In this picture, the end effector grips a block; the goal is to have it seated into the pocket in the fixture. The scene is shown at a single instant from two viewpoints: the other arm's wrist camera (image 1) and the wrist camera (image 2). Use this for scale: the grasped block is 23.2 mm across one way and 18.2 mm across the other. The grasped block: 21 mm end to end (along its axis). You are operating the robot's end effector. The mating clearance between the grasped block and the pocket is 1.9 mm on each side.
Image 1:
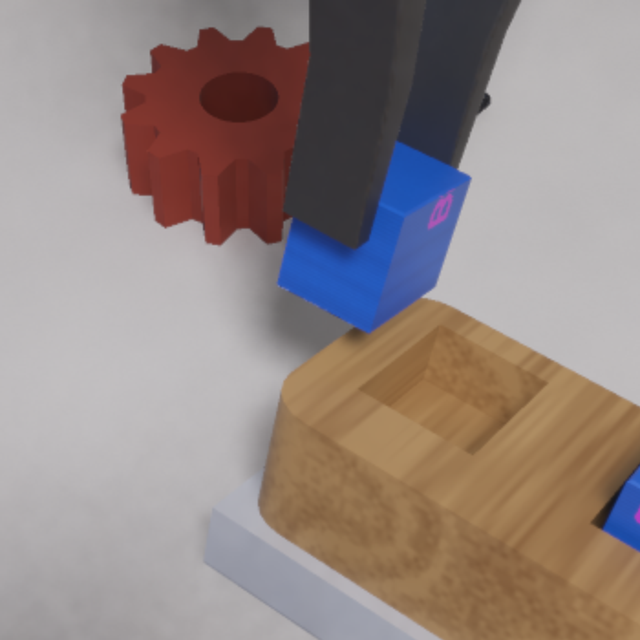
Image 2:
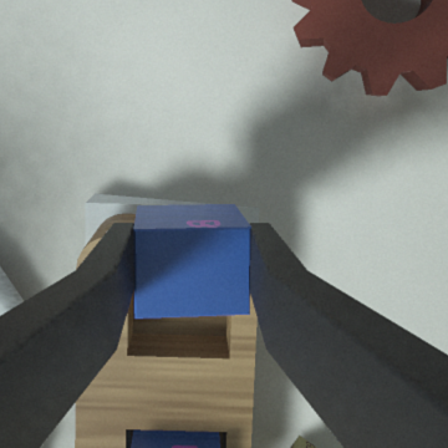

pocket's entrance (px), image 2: [179, 317]
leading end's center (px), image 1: [357, 287]
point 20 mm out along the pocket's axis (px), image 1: [490, 284]
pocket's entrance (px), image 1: [455, 385]
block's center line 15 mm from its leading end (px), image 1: [380, 207]
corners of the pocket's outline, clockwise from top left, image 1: [357, 389], [440, 324], [548, 382], [472, 455]
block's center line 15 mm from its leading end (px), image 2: [190, 262]
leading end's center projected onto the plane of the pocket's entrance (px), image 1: [349, 321]
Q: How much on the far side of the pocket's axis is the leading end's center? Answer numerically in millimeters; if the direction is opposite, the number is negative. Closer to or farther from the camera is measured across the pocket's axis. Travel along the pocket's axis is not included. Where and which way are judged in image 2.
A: -22.5
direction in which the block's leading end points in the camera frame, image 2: [-0.07, -0.11, 0.99]
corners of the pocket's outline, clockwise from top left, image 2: [128, 274], [233, 278], [229, 358], [127, 356]
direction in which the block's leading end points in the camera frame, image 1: [-0.21, 0.74, 0.64]
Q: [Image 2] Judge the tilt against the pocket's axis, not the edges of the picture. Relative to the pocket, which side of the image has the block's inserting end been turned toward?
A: Left
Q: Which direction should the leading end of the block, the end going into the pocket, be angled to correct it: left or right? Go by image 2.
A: right
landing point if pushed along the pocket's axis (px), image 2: [186, 233]
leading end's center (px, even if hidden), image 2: [186, 241]
